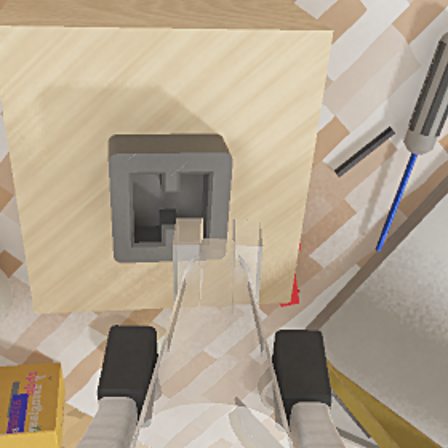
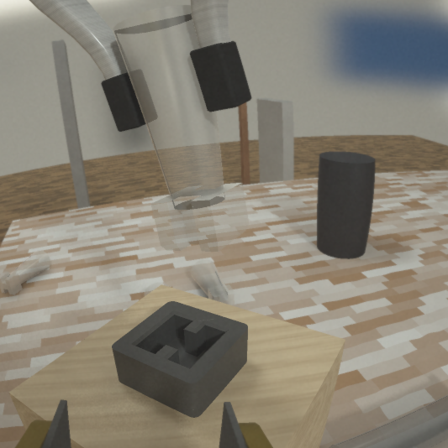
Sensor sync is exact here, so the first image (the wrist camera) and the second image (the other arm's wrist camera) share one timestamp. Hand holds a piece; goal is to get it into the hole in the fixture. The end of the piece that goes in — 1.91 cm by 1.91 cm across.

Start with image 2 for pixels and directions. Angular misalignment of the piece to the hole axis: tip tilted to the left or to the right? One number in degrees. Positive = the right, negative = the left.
7.3
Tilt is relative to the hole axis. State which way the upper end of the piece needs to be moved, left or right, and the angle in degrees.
Right, 7.3 degrees
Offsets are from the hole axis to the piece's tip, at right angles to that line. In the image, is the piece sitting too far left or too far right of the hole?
Right
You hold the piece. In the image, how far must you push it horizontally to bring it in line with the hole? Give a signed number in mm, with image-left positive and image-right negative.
+10.0 mm
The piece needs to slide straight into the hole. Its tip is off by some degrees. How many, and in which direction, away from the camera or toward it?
6.3 degrees, toward the camera.
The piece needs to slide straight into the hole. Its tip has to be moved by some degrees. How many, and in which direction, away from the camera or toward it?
6.3 degrees, away from the camera.
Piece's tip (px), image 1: [217, 251]
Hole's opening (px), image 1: [170, 210]
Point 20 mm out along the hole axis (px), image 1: [177, 245]
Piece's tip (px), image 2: [206, 240]
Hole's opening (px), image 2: [180, 336]
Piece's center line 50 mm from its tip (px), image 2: [169, 68]
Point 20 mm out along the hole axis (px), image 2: [176, 284]
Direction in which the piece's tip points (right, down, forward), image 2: [0.22, 0.90, 0.37]
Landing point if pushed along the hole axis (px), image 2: [210, 334]
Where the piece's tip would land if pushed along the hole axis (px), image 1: [199, 191]
